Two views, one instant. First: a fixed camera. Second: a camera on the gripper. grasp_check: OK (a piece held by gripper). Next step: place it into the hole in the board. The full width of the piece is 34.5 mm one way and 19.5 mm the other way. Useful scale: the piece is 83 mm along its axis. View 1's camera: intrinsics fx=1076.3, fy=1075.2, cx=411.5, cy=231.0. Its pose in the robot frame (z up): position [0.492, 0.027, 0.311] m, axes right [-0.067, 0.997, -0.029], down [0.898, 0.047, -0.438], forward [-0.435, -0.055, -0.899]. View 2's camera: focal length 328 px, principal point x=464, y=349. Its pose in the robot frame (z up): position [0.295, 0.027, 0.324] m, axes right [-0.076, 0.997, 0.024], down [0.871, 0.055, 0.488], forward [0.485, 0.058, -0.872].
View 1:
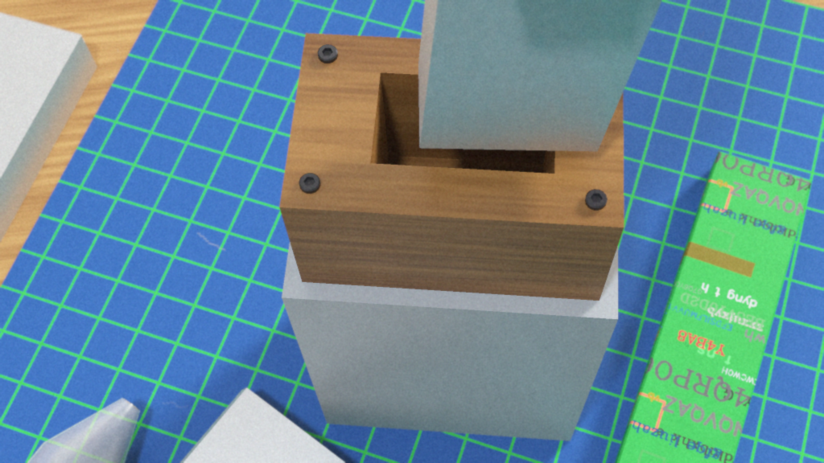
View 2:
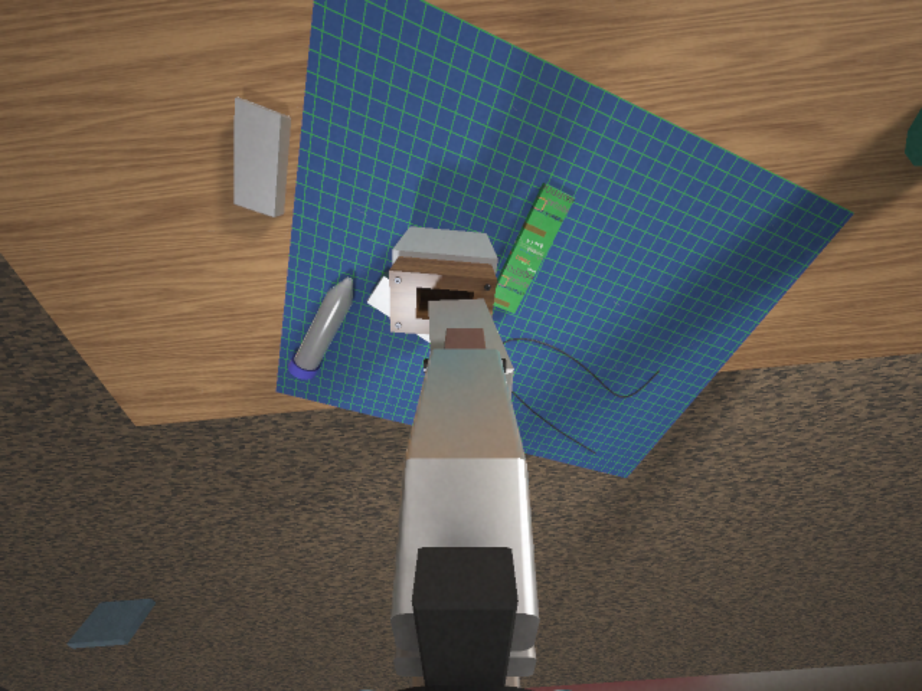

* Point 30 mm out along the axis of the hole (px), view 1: x=467, y=33
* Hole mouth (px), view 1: x=465, y=121
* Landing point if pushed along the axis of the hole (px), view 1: x=503, y=130
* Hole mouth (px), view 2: x=444, y=305
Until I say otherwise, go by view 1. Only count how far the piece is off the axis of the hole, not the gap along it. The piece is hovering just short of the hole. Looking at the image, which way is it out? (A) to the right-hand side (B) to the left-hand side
A
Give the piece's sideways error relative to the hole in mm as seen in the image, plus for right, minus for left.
+8.0 mm
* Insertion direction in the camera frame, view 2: [-0.02, -0.49, 0.87]
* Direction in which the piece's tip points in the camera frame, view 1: [-0.05, 0.43, 0.90]
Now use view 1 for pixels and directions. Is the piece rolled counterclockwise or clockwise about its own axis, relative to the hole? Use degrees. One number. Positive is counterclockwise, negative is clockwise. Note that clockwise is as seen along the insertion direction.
5.1
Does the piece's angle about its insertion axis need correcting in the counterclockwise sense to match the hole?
No.
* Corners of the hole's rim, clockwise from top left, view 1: x=380, y=72, x=557, y=81, x=554, y=173, x=370, y=163
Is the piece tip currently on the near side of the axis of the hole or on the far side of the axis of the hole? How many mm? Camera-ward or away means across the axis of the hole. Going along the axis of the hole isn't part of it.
Near side, 1.7 mm
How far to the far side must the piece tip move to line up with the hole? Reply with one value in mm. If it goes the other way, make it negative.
1.7
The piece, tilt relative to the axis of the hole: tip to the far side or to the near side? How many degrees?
Far side, 0.3°
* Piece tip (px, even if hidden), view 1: x=505, y=109
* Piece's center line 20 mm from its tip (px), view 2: x=459, y=327
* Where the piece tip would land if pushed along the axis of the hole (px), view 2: x=456, y=308
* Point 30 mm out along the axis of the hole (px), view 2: x=442, y=324
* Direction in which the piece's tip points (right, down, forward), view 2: [-0.11, -0.50, 0.86]
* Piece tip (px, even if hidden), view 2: x=456, y=313
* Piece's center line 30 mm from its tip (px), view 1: x=528, y=18
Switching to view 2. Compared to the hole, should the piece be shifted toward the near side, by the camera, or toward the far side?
Toward the near side, 1.9 mm.
